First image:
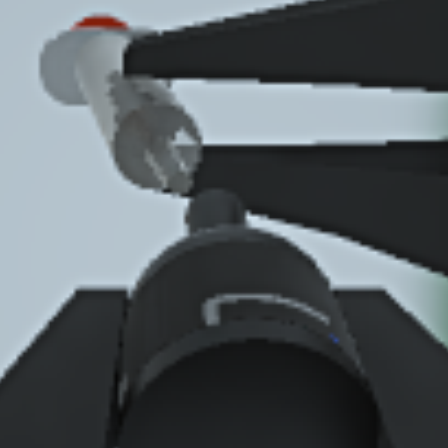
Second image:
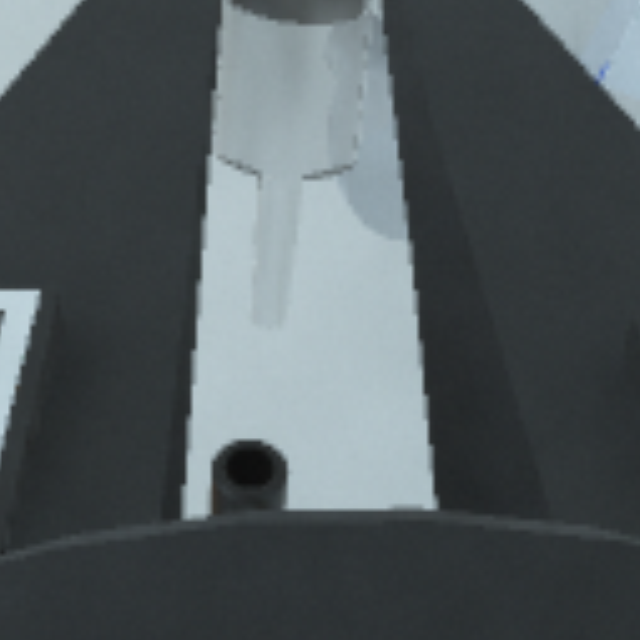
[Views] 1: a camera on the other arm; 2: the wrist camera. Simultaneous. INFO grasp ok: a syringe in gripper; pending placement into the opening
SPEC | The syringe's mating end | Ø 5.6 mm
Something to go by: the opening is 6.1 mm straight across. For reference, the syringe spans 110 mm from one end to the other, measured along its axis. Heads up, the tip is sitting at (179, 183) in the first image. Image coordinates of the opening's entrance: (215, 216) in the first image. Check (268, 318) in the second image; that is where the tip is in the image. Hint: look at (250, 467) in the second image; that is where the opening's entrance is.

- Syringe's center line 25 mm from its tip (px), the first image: (155, 143)
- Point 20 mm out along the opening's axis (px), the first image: (208, 173)
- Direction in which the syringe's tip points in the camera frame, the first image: [0.22, 0.38, -0.90]
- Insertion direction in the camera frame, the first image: [0.05, 0.41, -0.91]
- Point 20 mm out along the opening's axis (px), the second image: (257, 337)
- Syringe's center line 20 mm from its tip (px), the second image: (282, 166)
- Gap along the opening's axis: 18 mm
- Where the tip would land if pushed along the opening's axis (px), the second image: (261, 434)
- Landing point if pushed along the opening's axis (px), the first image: (182, 224)
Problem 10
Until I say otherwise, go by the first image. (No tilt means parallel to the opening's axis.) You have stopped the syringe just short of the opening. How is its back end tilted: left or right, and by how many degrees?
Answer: Left, 10°
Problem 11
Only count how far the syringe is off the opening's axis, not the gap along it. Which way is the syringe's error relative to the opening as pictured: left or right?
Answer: Left
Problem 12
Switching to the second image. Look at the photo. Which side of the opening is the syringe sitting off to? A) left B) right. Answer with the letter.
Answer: B
